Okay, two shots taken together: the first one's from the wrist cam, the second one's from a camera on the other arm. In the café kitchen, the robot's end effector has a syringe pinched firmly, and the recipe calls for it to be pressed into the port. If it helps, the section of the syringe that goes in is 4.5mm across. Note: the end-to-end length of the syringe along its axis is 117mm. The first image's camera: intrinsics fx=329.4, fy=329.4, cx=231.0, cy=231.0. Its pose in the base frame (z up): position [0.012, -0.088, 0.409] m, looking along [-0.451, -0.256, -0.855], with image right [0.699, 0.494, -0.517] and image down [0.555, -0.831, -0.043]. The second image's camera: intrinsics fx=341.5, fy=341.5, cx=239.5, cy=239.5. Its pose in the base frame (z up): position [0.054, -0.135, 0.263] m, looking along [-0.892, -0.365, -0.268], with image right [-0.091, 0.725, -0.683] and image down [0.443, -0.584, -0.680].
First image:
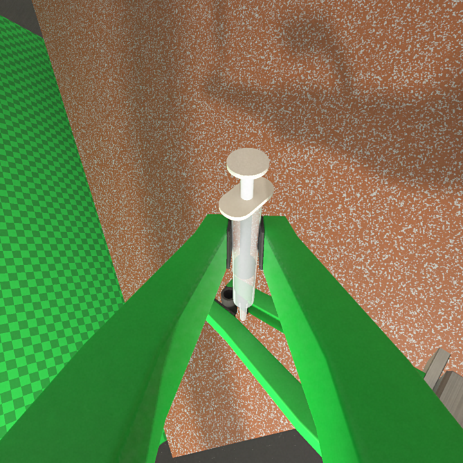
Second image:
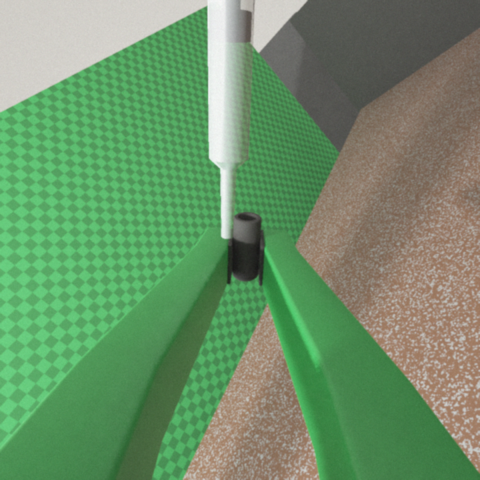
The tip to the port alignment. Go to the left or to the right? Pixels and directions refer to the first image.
left
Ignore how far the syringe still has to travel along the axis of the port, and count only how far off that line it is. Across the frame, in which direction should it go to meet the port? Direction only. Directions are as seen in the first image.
left
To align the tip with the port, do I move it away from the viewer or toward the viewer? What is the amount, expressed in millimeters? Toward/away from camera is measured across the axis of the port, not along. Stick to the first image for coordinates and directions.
away, 15.9 mm
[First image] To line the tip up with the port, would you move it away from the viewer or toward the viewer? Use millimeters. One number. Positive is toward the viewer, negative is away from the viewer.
-15.9
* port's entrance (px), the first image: (228, 293)
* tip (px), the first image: (243, 317)
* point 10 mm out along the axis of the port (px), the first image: (228, 285)
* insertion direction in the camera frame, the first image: [0.02, 0.62, 0.79]
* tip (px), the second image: (227, 236)
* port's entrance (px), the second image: (247, 216)
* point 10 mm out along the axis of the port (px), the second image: (248, 190)
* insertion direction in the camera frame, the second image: [-0.03, 0.89, 0.45]
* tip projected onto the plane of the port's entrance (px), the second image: (227, 236)
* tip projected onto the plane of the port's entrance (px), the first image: (243, 318)
